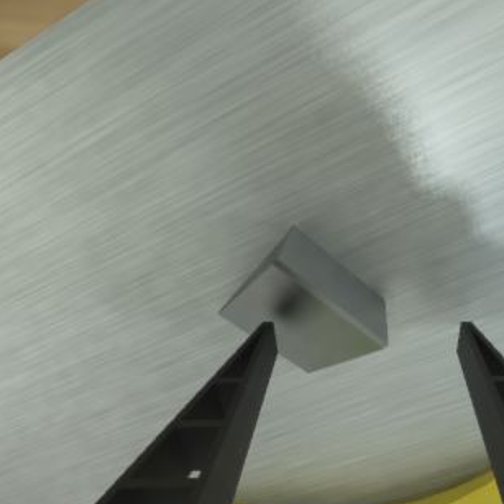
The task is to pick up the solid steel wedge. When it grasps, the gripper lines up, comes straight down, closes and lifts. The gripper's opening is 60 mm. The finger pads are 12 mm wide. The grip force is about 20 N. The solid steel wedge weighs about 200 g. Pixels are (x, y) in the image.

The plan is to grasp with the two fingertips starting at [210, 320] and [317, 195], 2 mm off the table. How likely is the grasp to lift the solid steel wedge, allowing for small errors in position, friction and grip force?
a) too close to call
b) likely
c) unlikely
a
